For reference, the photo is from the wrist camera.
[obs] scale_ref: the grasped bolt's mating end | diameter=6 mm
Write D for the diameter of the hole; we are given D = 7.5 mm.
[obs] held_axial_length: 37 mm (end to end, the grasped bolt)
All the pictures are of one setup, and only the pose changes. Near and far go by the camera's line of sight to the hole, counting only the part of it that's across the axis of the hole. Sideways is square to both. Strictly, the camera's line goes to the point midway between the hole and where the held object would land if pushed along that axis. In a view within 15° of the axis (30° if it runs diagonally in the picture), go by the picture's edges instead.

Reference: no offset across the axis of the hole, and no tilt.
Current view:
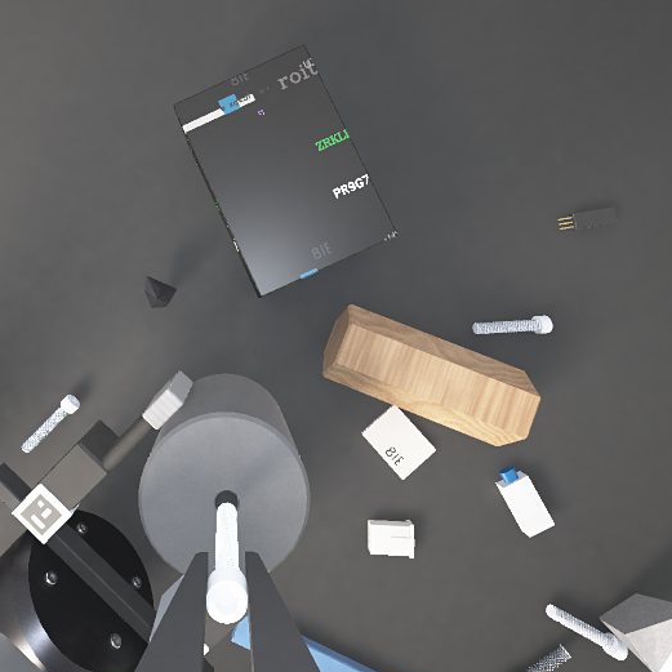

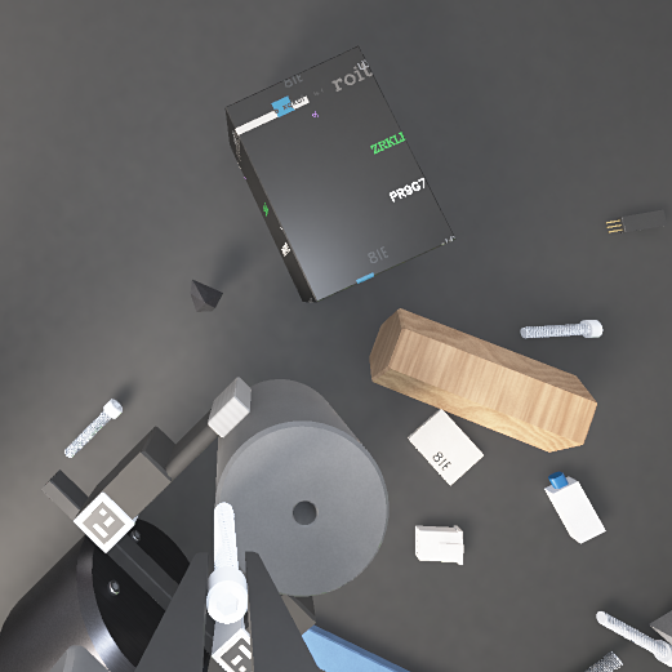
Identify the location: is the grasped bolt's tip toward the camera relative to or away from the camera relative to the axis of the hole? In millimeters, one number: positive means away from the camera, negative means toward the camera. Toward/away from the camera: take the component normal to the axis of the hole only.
-6.3
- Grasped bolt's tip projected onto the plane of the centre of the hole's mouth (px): (223, 507)

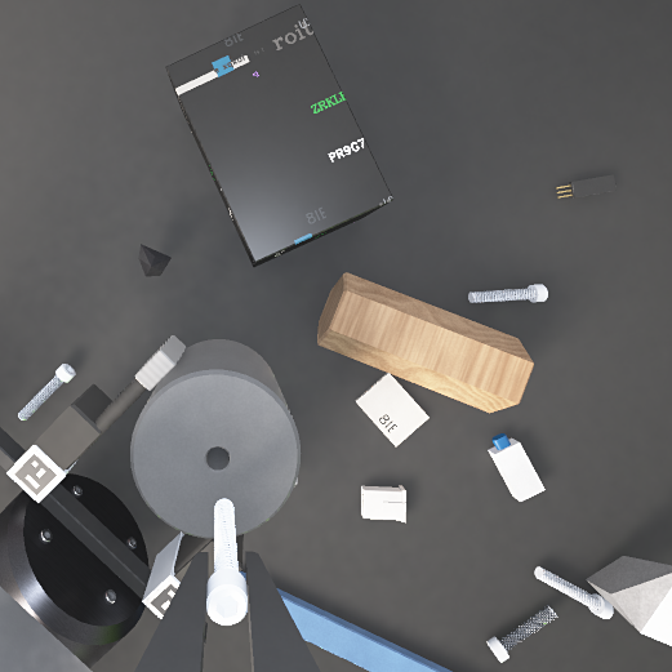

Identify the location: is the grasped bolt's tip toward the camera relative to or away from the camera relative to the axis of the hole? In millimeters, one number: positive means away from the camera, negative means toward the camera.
11.9

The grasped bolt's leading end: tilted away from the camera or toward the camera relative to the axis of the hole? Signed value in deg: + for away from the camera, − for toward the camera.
-1
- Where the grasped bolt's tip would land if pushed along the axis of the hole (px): (224, 496)

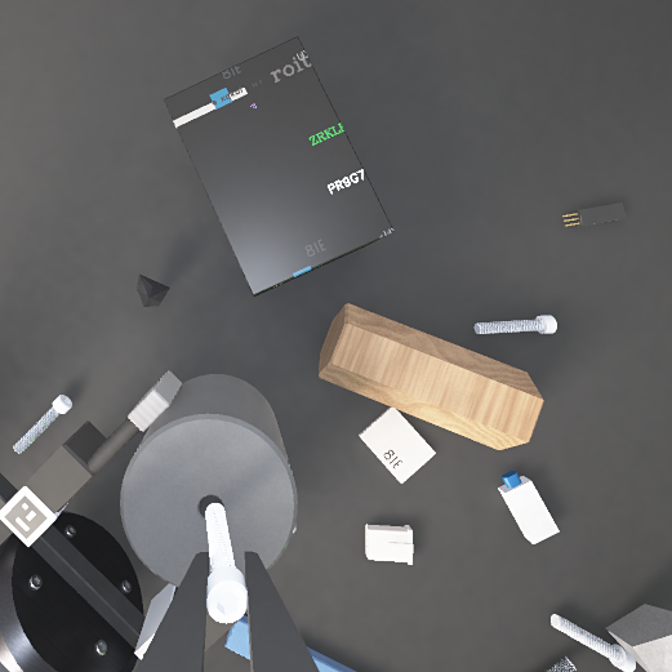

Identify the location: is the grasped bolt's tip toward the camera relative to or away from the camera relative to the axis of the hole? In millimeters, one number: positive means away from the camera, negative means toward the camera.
0.7
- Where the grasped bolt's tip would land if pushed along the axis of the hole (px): (215, 511)

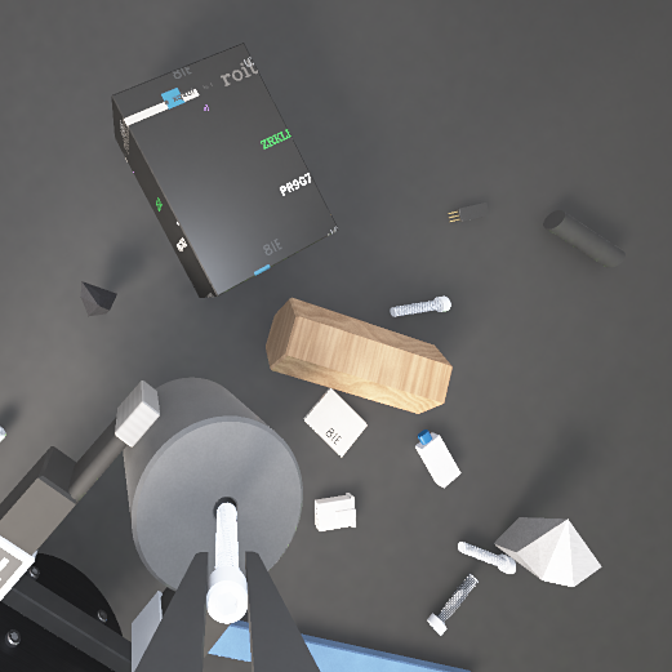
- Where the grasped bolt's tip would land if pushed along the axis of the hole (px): (225, 510)

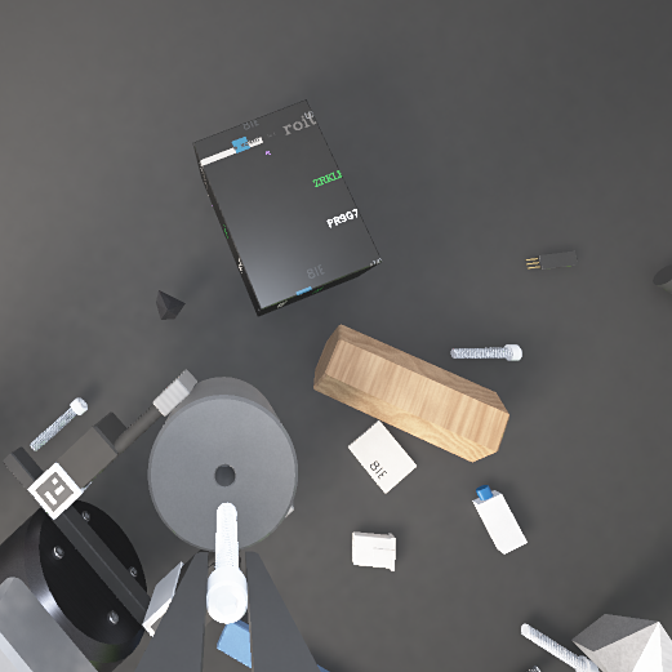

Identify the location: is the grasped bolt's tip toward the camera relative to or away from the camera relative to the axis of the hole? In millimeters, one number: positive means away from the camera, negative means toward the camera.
2.3

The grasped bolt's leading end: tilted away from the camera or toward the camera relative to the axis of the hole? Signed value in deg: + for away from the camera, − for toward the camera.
-6
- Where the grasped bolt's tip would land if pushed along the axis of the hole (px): (225, 482)

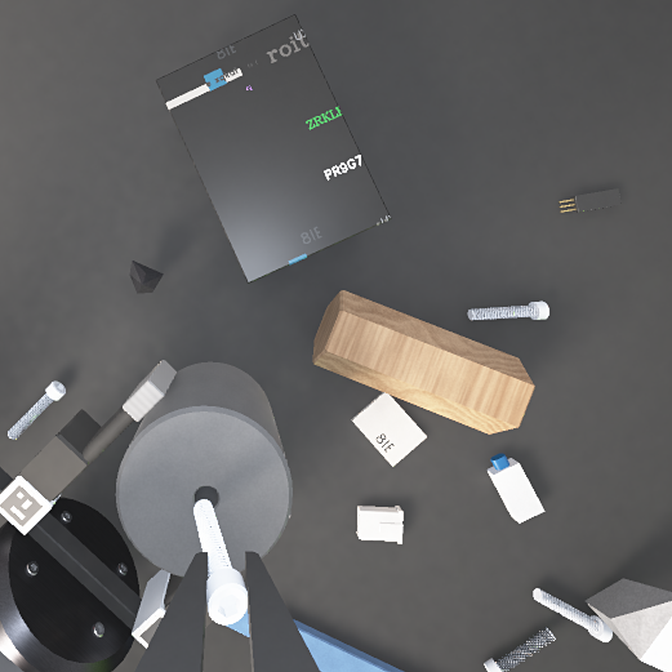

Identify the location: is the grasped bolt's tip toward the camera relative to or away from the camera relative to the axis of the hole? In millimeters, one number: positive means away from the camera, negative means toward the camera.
2.1
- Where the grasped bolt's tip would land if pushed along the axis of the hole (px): (203, 505)

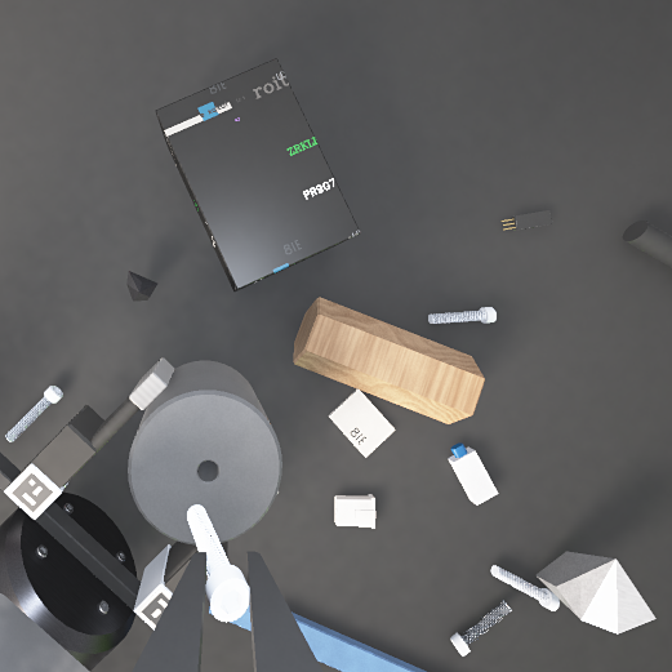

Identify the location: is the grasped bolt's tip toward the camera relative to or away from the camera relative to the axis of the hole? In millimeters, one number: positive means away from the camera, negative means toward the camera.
3.0
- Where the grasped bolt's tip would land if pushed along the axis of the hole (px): (196, 481)
